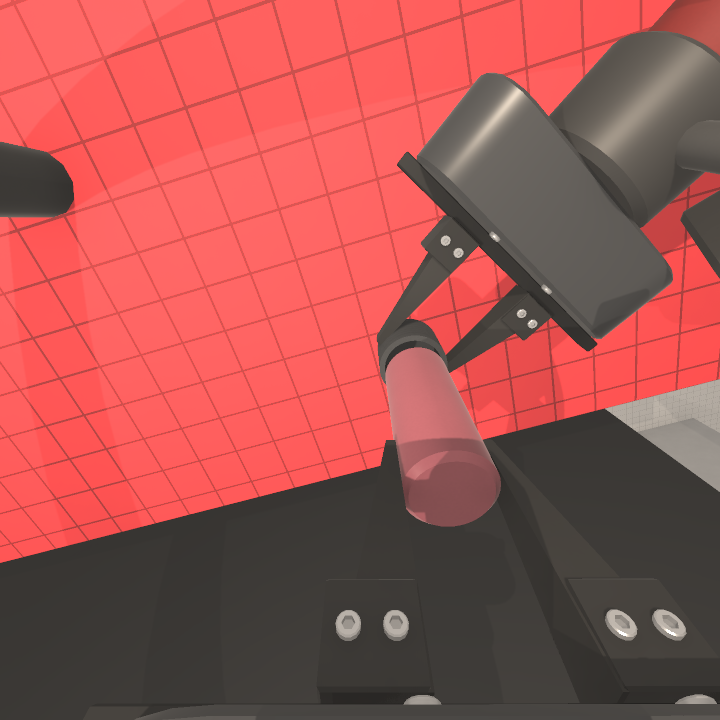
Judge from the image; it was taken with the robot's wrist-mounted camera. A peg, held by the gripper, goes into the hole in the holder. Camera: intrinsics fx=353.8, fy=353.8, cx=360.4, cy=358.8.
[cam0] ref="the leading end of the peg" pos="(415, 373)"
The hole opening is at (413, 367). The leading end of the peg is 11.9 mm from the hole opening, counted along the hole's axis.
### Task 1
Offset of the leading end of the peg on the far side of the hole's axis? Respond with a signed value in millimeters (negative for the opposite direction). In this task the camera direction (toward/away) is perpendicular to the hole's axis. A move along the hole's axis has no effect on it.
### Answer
-2.6

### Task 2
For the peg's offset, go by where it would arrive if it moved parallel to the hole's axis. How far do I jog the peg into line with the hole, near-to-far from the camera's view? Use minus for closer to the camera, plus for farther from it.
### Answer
+2.6 mm

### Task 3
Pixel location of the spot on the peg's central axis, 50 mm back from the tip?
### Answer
(435, 442)

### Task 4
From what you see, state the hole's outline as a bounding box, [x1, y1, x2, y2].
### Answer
[385, 340, 441, 391]

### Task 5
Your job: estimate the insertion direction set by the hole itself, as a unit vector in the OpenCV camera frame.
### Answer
[0.00, -0.42, 0.91]

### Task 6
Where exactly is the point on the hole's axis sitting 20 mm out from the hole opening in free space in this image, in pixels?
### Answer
(419, 386)

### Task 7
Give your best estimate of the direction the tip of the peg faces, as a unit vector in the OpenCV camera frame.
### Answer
[0.00, -0.42, 0.91]

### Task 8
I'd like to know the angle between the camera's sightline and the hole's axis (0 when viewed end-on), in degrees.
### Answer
27.1 degrees

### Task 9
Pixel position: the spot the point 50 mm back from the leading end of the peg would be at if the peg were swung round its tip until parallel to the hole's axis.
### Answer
(435, 441)

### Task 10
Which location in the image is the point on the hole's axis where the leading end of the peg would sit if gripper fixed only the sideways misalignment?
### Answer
(416, 378)
